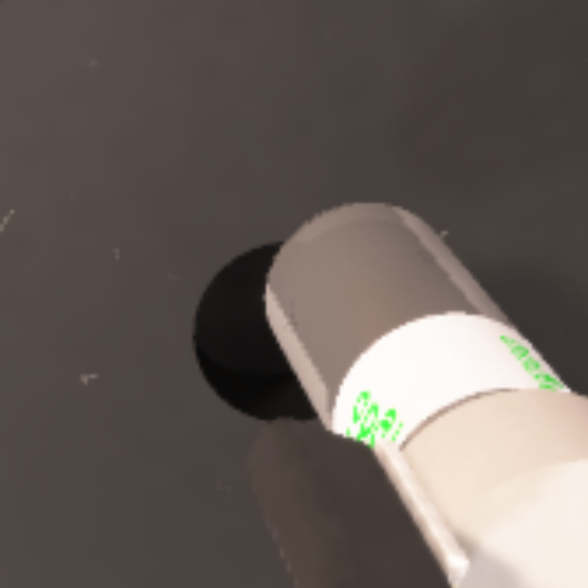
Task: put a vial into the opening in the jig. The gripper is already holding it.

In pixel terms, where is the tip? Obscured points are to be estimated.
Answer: (354, 285)
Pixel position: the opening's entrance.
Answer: (286, 333)
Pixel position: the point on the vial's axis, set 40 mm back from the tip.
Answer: (508, 510)
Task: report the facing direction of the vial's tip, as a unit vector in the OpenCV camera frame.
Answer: [0.00, -0.41, 0.91]
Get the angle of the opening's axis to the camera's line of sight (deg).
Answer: 12 degrees
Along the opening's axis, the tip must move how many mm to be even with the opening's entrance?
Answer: Can't tell exactly from nearly end-on: roughly 12 to 32 mm. A side view would settle it.
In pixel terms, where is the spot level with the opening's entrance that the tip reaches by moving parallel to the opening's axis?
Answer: (320, 247)
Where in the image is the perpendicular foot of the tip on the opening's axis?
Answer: (316, 382)
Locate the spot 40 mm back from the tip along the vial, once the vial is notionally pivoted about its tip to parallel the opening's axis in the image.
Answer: (445, 385)
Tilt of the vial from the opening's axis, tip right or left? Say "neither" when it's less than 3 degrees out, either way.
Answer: Left
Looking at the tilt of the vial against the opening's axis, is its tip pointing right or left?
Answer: Left
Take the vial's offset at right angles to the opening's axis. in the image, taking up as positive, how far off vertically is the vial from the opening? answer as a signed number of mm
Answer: +8 mm
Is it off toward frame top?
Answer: Yes
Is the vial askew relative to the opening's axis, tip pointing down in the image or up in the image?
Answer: Up
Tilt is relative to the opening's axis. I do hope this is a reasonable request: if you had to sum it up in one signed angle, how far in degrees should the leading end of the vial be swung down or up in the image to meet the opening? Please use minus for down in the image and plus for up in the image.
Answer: -12°
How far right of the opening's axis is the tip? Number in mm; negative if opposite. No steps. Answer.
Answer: 3
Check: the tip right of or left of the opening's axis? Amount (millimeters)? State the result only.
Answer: Right, 3 mm
